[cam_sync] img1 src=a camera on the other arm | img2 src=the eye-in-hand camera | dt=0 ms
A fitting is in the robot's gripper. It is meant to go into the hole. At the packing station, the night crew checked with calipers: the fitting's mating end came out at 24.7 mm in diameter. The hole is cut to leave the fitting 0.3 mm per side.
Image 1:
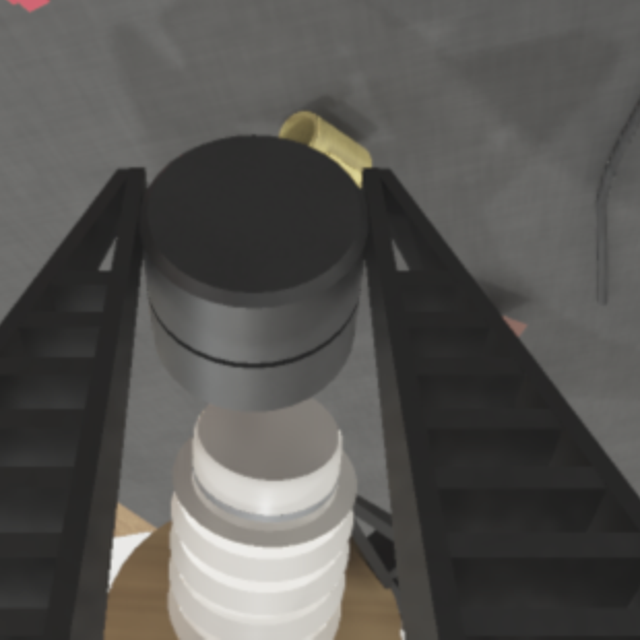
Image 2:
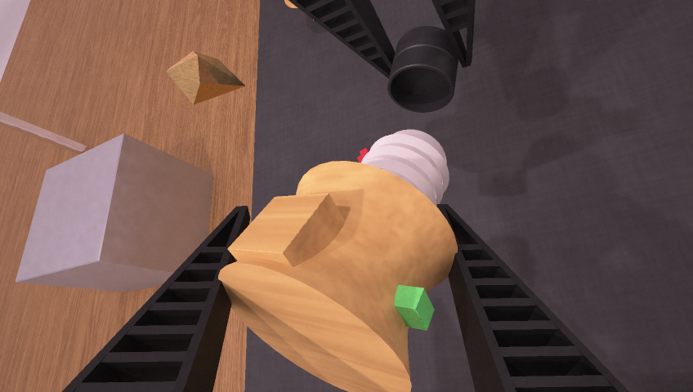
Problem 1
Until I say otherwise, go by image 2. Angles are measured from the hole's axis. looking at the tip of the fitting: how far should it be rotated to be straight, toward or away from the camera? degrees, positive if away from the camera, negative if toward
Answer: -17°
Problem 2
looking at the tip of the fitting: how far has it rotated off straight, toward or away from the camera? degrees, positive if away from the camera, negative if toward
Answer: +17°
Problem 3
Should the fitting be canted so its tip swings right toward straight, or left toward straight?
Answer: Left
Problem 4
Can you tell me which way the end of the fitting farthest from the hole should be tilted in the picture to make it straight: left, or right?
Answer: Right
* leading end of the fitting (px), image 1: [268, 429]
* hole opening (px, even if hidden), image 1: [253, 322]
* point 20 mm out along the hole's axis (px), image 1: [253, 398]
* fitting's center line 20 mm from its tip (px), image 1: [260, 521]
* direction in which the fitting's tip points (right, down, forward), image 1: [0.06, -0.92, -0.39]
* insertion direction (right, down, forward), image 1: [0.00, -0.72, -0.70]
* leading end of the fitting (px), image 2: [415, 155]
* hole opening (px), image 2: [419, 90]
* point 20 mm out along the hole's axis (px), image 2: [412, 128]
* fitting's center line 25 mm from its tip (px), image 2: [390, 197]
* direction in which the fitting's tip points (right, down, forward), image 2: [0.46, -0.64, 0.62]
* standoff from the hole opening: 32.8 mm
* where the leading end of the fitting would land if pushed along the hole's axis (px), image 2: [426, 92]
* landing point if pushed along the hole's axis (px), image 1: [271, 312]
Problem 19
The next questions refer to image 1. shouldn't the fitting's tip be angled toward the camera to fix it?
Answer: yes
